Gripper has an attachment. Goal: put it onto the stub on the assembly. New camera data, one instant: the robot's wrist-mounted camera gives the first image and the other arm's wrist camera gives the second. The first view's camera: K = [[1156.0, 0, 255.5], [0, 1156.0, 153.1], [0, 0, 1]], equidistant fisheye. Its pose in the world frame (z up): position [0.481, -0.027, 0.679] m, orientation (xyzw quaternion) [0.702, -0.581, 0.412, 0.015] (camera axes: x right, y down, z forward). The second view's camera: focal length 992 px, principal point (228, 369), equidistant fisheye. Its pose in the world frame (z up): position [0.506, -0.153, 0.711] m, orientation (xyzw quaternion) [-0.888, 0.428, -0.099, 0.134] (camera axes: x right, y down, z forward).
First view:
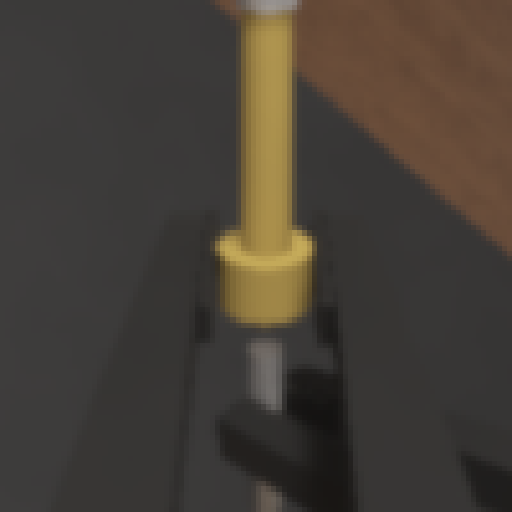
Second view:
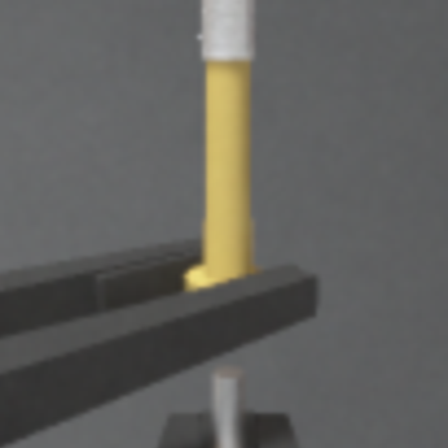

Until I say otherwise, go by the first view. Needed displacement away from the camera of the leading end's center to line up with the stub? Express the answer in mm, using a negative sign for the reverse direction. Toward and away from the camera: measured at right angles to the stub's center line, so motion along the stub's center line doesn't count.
0
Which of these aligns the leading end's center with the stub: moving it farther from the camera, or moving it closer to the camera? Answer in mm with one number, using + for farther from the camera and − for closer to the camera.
0
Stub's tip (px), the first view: (265, 348)
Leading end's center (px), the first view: (265, 302)
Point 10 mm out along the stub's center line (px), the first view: (265, 292)
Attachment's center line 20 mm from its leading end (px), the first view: (265, 181)
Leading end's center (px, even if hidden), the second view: (228, 328)
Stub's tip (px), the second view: (228, 372)
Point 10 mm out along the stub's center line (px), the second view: (228, 318)
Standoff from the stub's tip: 8 mm
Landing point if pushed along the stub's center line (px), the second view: (228, 372)
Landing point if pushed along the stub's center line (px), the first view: (265, 348)
